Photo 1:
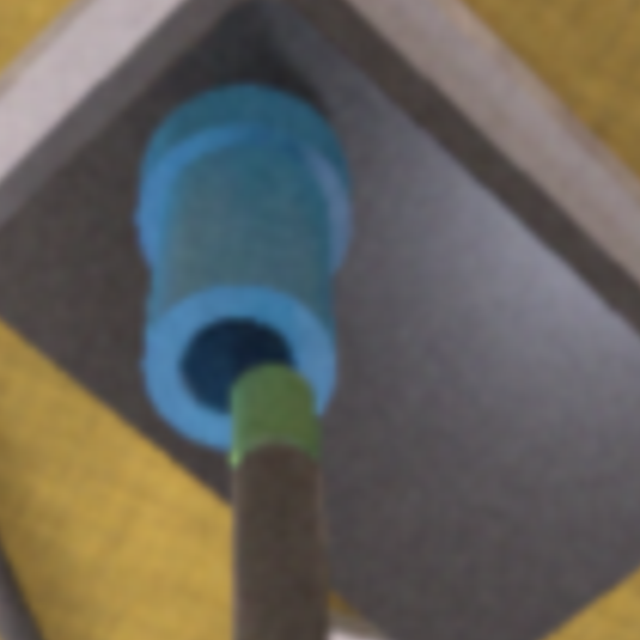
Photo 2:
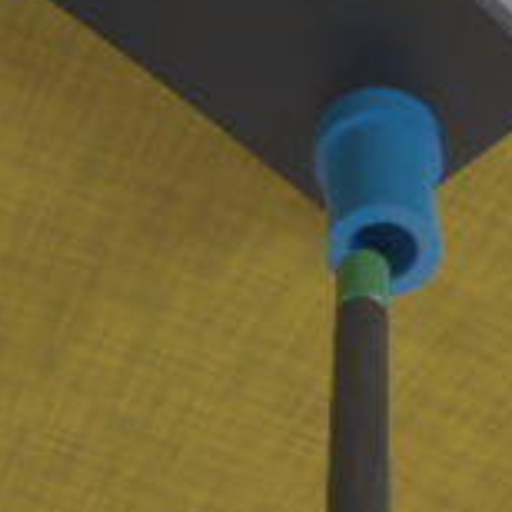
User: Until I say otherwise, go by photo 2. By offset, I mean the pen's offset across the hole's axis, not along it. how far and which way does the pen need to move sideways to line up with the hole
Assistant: 3.0 mm right
